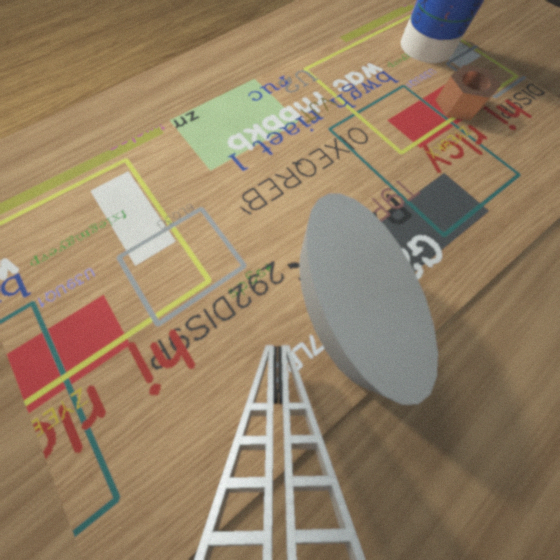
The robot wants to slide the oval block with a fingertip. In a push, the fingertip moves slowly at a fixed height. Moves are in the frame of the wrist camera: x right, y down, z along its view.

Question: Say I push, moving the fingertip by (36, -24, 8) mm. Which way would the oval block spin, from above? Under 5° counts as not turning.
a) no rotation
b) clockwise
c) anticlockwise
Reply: a

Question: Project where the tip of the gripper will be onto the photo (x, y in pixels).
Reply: (345, 298)

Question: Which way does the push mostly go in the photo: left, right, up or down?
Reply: right

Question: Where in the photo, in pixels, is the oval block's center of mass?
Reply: (353, 293)

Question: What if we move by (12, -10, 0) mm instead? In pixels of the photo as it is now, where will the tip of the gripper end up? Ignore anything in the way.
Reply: (302, 329)
